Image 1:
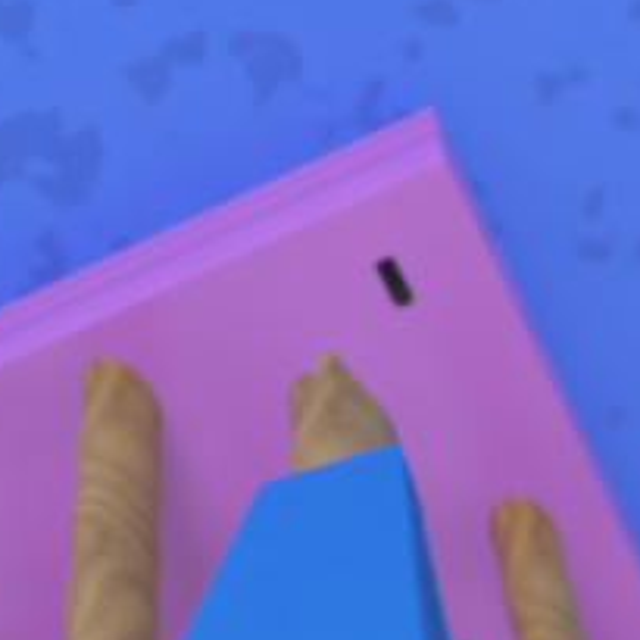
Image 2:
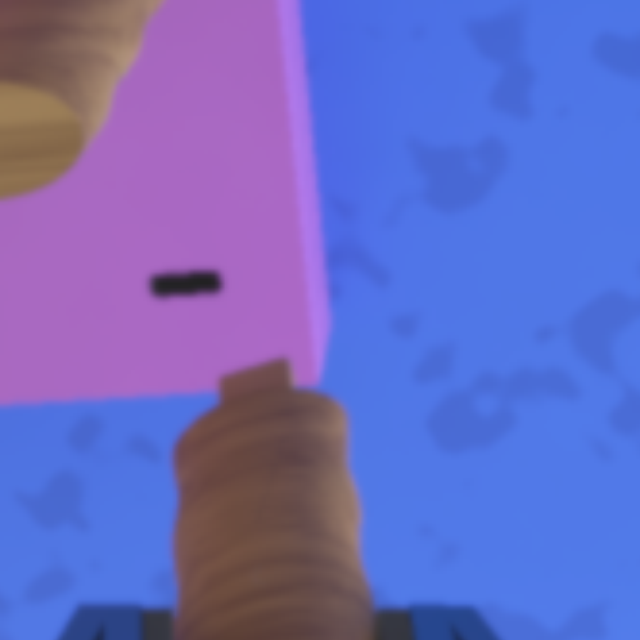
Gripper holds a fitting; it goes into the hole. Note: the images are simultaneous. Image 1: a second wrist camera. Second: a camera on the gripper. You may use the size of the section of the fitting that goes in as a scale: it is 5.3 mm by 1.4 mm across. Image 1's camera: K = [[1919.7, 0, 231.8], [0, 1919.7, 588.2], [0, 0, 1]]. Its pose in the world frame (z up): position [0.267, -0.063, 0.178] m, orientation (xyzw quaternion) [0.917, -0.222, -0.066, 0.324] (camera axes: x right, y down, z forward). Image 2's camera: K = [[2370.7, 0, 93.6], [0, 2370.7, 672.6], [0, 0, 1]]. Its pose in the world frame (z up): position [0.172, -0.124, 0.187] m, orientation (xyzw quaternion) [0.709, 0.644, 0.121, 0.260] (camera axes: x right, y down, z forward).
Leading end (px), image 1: (341, 372)
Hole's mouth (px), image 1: (394, 282)
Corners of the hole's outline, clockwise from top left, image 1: (372, 263), (392, 253), (416, 301), (396, 310)
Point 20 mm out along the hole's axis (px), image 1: (414, 392)
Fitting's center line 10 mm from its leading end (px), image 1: (344, 425)
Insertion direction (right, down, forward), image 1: [-0.02, -0.62, 0.78]
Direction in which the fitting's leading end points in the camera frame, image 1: [0.03, -0.52, 0.85]
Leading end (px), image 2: (255, 374)
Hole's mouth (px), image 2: (185, 283)
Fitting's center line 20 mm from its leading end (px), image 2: (264, 509)
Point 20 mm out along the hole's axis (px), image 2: (149, 390)
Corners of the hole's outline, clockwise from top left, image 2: (146, 273), (221, 268), (224, 294), (150, 299)
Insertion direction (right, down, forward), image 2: [0.16, -0.52, 0.84]
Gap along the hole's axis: 26 mm
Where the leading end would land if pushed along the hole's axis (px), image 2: (291, 232)
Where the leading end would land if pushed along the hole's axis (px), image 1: (323, 225)
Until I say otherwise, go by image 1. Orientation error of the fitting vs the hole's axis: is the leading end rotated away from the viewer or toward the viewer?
Away
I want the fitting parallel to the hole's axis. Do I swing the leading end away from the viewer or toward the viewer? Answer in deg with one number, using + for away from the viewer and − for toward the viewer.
-8
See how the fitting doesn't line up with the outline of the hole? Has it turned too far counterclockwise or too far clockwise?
counterclockwise
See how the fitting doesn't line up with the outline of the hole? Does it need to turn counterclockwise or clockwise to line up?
clockwise
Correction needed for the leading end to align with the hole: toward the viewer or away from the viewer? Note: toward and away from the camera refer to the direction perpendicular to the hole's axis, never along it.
Away
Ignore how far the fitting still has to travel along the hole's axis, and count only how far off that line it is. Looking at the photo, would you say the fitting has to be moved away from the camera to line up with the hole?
Yes
